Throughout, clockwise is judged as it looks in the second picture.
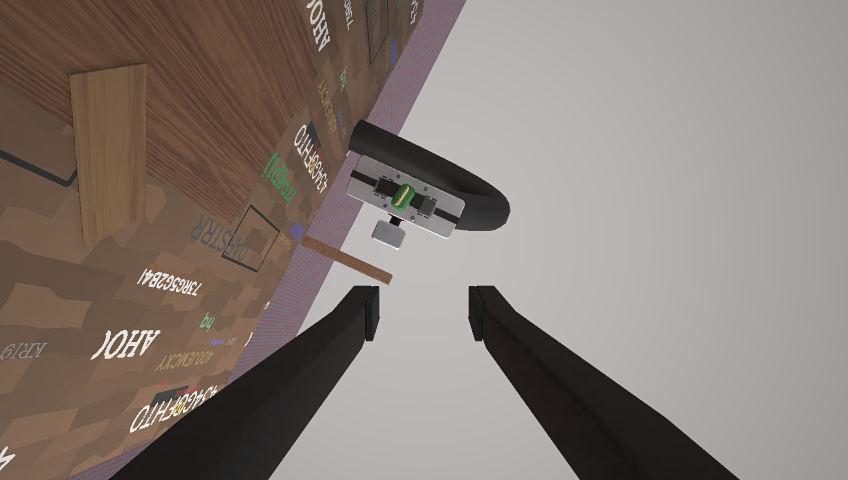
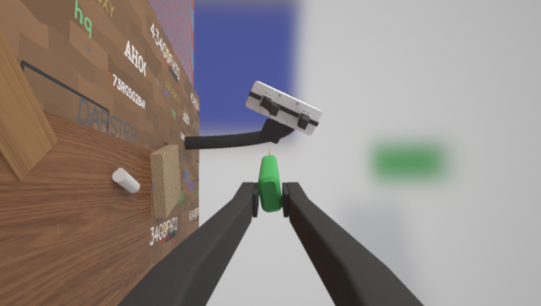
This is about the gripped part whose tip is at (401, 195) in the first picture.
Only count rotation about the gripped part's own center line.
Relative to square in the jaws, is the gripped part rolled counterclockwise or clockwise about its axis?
counterclockwise
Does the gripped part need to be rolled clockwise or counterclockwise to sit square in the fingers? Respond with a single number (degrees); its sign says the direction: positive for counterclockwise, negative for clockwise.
-10
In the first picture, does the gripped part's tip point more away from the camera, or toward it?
toward
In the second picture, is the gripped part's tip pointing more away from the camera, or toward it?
away
